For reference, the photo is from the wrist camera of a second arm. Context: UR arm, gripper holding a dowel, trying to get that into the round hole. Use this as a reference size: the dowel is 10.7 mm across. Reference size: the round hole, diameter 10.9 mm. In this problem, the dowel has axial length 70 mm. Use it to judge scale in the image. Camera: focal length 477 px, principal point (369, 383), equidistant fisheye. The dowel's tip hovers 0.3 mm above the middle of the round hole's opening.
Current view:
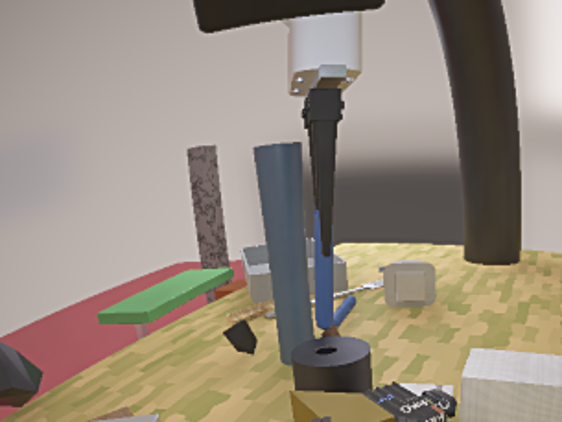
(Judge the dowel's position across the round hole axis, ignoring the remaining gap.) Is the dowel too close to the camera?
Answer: No.

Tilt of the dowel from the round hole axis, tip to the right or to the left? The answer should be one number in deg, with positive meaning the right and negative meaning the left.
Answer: -4
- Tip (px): (324, 327)
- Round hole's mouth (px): (325, 350)
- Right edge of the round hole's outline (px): (336, 349)
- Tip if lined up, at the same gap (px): (325, 349)
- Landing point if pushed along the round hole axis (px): (324, 328)
